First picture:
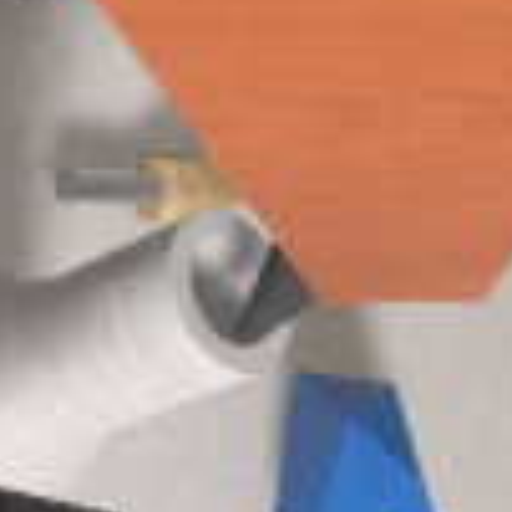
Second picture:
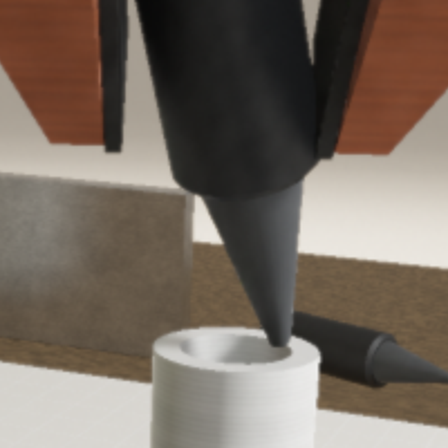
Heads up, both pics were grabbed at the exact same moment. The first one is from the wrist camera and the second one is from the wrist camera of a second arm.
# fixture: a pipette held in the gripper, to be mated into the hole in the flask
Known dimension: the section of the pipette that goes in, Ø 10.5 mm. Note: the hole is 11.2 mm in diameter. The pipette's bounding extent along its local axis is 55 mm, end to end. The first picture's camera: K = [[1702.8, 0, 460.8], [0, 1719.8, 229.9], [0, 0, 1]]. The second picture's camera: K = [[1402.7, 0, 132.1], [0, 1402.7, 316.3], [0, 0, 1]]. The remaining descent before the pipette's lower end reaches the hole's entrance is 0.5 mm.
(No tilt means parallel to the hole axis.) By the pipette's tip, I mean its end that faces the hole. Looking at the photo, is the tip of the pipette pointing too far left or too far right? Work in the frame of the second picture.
It's pointing too far right.

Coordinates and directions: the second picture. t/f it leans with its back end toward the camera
true

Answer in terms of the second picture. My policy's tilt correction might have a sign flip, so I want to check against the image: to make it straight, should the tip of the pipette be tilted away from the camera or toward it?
The tip should be tilted toward the camera.

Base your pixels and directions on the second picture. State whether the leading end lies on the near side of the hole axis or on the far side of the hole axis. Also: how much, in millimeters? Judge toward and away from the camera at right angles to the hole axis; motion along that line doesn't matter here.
Far side, 1.6 mm

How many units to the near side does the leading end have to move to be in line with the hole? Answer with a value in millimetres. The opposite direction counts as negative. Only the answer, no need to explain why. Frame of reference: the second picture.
+1.6

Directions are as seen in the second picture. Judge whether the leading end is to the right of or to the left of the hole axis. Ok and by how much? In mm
Right, 4.3 mm

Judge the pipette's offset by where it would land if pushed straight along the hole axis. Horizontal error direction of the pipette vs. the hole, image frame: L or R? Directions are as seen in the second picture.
R

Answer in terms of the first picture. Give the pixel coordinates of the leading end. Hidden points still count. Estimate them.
[245, 335]

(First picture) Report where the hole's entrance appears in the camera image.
[233, 290]

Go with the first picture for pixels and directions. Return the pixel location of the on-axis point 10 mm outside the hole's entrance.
[310, 257]

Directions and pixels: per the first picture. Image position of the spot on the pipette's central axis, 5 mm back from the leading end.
[270, 305]

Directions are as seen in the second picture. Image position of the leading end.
[280, 341]

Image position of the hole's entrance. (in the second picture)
[235, 348]

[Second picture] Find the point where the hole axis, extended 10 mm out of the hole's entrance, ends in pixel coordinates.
[240, 249]

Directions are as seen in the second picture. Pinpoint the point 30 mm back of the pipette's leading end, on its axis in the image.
[229, 61]

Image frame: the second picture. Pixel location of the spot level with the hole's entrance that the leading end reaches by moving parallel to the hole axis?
[279, 346]

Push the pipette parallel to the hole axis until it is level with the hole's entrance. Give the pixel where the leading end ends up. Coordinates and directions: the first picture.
[241, 337]

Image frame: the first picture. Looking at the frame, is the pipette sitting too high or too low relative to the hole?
Too low

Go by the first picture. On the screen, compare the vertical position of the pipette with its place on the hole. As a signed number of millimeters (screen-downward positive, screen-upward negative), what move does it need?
-4.4 mm
